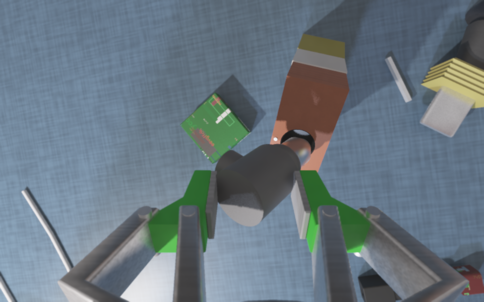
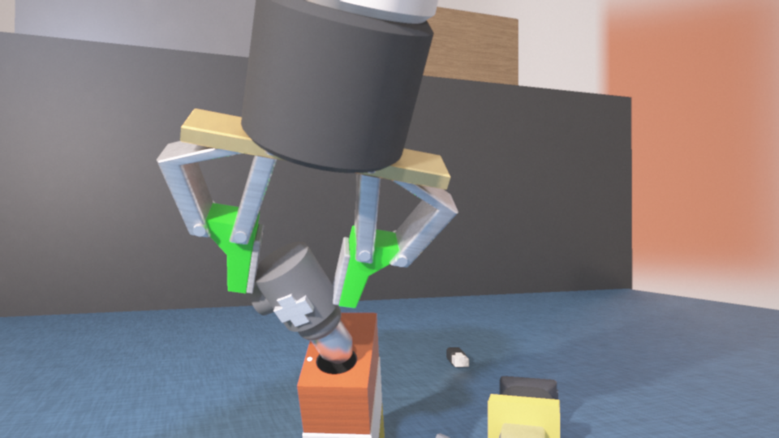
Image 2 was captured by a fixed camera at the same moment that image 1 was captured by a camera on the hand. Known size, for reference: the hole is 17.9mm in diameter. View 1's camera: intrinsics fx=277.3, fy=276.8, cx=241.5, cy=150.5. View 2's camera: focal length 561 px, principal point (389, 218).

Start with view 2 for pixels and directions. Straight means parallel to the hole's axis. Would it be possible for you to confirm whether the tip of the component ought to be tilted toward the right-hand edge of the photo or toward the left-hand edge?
It ought to be tilted toward the left-hand edge.
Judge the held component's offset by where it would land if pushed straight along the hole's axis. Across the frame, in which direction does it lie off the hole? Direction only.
right
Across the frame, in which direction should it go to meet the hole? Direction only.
left
